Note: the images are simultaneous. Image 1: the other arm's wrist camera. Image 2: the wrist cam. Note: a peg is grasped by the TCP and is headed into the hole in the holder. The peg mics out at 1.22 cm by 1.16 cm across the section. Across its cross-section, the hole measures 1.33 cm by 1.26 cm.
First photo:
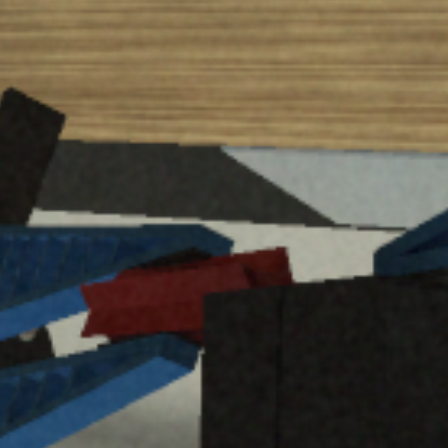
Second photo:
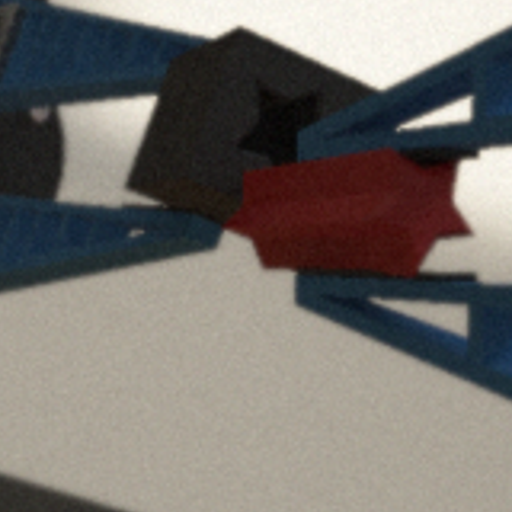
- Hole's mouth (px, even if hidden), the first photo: [272, 384]
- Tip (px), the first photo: [279, 294]
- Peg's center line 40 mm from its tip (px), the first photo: [107, 312]
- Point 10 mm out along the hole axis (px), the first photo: [222, 384]
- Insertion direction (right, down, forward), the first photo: [0.63, -0.02, -0.78]
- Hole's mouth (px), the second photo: [287, 133]
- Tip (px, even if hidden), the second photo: [265, 218]
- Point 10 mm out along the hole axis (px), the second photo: [320, 125]
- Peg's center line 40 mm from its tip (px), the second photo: [425, 207]
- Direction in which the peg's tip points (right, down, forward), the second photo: [-0.31, 0.02, 0.95]
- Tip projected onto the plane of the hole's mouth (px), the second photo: [265, 218]
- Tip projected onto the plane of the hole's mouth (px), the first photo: [279, 294]
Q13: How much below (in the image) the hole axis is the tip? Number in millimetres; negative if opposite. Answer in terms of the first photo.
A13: -10.8
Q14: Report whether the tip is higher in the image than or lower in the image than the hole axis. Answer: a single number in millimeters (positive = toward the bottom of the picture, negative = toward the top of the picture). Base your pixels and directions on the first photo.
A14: -10.8
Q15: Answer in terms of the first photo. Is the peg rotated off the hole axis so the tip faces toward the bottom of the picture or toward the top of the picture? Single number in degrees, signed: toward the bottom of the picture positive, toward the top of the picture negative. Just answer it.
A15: 0
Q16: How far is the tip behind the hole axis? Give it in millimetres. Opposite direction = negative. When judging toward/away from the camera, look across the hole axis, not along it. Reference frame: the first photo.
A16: 2.1
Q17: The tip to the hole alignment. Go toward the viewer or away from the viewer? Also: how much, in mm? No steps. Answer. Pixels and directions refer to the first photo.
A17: Toward, 2.1 mm
